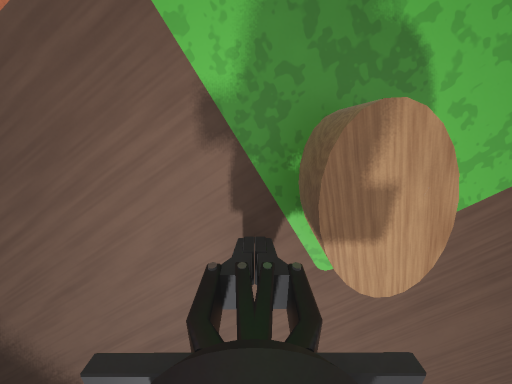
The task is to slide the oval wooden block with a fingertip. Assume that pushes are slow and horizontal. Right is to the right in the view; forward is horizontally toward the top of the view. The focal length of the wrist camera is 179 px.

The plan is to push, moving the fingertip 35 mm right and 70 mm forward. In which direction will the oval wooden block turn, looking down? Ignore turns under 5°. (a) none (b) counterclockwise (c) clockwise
c

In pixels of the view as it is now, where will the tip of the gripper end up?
(315, 149)

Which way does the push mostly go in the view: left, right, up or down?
up

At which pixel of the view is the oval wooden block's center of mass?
(363, 200)

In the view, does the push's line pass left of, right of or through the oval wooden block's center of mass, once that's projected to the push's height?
Left of it
